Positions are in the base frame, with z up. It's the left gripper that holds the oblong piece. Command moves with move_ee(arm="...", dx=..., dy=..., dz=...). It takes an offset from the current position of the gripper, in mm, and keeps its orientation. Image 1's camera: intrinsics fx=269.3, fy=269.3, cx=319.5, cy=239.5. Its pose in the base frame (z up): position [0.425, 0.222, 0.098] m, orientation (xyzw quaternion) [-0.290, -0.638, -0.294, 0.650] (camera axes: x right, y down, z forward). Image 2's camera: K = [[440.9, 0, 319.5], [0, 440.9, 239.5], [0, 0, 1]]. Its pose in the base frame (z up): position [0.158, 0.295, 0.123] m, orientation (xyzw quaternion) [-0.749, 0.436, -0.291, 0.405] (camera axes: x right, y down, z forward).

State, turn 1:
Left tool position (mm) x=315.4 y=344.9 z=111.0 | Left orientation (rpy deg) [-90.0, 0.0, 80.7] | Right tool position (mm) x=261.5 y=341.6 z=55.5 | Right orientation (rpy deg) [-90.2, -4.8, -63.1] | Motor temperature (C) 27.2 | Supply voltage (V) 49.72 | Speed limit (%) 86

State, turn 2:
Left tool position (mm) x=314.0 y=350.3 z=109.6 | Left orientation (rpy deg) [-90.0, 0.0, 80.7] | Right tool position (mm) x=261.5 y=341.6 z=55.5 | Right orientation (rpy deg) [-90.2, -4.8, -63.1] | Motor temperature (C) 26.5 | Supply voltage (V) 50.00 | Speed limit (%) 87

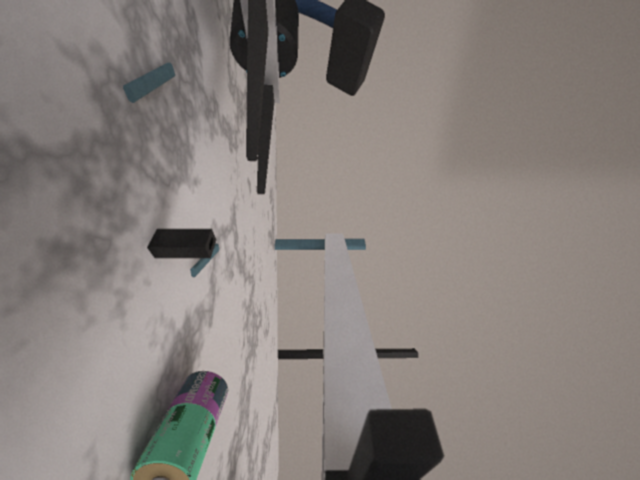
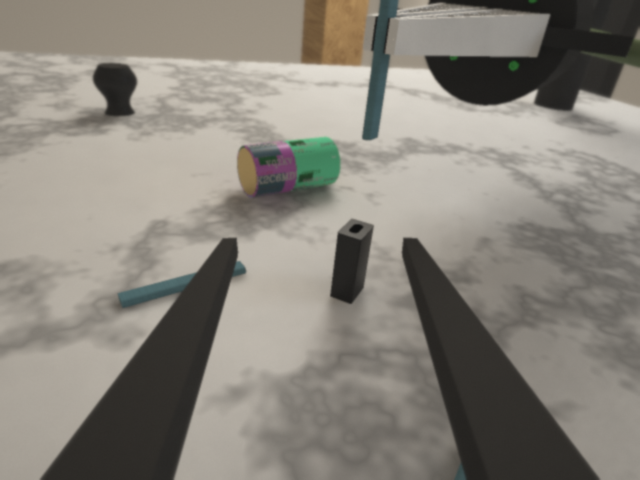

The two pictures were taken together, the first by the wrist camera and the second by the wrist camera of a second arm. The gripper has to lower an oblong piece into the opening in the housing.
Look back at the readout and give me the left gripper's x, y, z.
x=314.0 y=350.3 z=109.6
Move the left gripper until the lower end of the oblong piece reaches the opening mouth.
move_ee(arm="left", dx=-1.0, dy=0.0, dz=-39.6)
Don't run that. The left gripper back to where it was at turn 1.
move_ee(arm="left", dx=1.4, dy=-5.4, dz=1.4)
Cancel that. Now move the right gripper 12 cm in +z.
move_ee(arm="right", dx=0.0, dy=0.0, dz=120.0)
